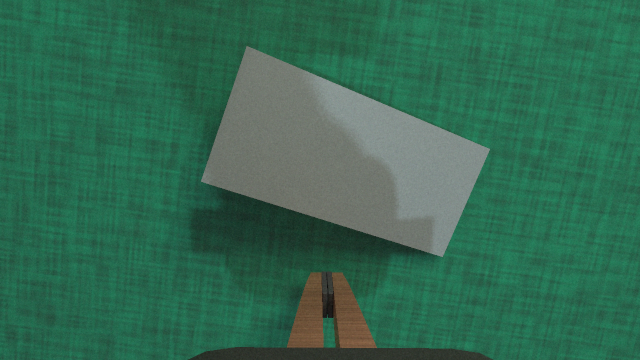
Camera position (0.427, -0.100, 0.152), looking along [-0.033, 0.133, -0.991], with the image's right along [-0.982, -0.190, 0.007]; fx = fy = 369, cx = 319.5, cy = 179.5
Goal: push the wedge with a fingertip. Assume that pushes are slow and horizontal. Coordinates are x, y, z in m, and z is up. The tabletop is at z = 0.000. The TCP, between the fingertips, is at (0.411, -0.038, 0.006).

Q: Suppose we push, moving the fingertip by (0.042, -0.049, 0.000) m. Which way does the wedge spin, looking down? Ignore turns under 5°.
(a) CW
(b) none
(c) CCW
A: a
